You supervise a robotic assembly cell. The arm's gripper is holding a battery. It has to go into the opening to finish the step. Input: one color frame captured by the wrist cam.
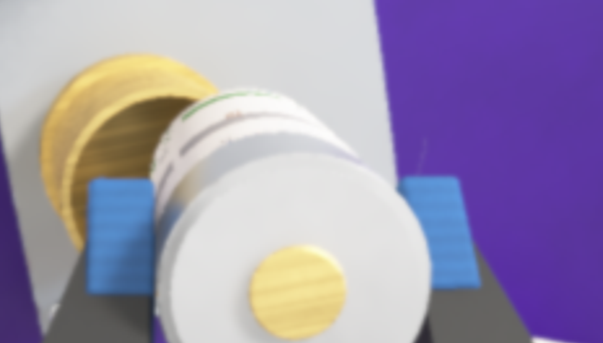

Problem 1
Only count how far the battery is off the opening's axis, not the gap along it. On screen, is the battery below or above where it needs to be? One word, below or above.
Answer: above

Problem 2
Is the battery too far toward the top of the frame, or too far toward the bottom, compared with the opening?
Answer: Too far toward the top

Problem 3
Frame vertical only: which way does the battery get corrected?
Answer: Toward the bottom

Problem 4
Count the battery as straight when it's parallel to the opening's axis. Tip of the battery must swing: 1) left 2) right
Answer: 1

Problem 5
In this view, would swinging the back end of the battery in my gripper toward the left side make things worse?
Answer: Yes

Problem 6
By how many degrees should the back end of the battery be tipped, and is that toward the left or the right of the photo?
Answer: 8°, toward the right.

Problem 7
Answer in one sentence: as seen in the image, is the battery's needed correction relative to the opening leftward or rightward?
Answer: Its needed correction is leftward.

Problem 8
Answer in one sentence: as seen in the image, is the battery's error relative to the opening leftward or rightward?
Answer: Its error is rightward.
